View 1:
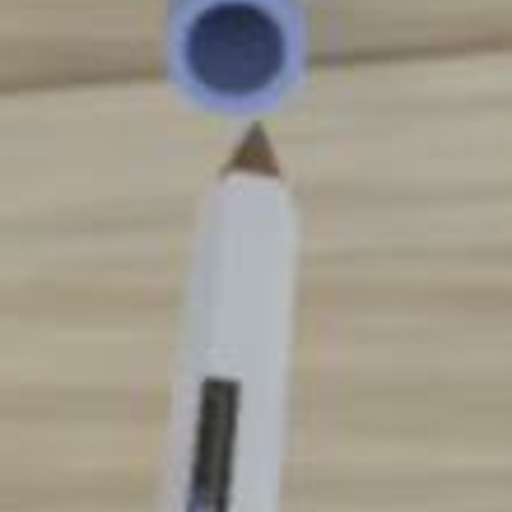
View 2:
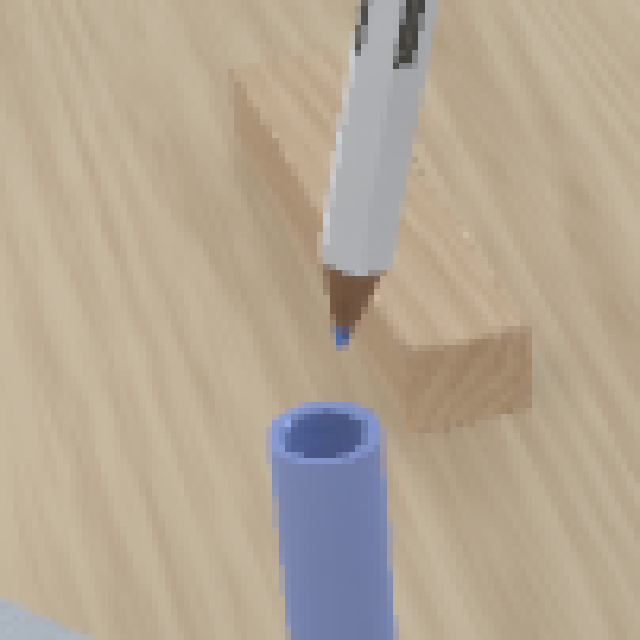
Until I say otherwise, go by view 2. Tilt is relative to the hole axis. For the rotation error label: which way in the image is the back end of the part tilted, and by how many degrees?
Right, 11°
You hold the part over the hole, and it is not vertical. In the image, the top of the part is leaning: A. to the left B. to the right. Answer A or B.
B
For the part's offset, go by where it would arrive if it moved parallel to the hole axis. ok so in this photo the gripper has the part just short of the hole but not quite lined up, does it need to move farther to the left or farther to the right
farther to the left
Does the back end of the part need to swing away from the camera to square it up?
Yes
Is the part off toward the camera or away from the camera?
away from the camera
